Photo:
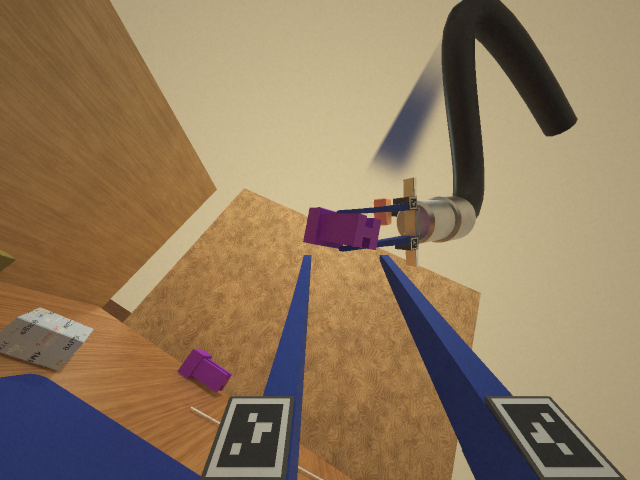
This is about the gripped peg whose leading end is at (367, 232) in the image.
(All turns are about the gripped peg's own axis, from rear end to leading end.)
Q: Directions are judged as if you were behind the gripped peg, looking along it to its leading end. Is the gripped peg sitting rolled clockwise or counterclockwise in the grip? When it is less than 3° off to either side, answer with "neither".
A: counterclockwise
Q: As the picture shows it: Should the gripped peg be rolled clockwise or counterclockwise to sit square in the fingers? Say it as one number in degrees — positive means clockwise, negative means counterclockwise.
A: -16
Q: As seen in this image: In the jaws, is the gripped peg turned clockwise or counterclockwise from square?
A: clockwise
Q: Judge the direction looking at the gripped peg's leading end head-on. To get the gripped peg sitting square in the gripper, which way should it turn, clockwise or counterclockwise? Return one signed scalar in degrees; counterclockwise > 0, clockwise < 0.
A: 16
